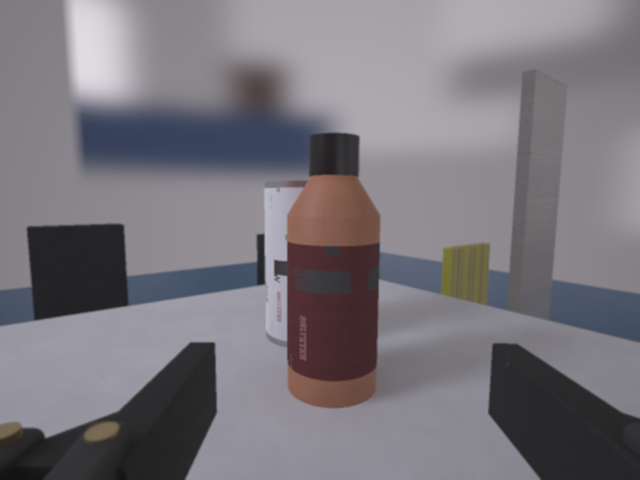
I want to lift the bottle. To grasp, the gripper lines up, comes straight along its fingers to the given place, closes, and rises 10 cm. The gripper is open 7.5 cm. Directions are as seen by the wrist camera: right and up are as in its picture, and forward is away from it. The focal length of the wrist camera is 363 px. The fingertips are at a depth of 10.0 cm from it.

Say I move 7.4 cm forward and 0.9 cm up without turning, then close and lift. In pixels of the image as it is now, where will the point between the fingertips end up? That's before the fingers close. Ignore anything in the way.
(338, 301)

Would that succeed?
No

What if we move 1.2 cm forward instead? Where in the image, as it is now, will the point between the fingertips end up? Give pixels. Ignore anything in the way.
(349, 363)

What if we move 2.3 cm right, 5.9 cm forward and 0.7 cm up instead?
(393, 310)
